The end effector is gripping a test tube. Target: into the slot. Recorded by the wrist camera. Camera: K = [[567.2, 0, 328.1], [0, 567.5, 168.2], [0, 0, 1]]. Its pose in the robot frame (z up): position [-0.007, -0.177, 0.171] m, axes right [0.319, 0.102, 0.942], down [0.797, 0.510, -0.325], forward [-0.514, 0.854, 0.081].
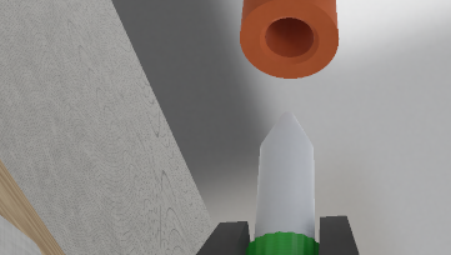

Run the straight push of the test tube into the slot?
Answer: No. Shift the test tube 1.5 mm towards the camera. Then push it straight in.
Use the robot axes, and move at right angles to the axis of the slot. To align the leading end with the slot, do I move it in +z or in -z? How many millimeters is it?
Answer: +z, 0.5 mm
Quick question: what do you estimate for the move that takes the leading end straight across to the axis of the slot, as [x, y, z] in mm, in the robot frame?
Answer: [-0.1, -1.4, 0.5]
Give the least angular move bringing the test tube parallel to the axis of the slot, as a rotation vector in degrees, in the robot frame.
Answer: [0, 0, 0]
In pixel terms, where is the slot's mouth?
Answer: (289, 41)
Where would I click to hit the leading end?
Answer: (287, 116)
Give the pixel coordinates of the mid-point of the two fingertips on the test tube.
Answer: (285, 234)
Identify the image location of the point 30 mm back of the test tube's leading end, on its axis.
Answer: (284, 236)
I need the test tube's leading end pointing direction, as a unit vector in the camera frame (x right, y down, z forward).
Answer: [-0.03, -0.77, 0.64]
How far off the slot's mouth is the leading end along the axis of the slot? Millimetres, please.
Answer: 23.2 mm
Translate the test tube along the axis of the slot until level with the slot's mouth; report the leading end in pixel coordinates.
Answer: (288, 46)
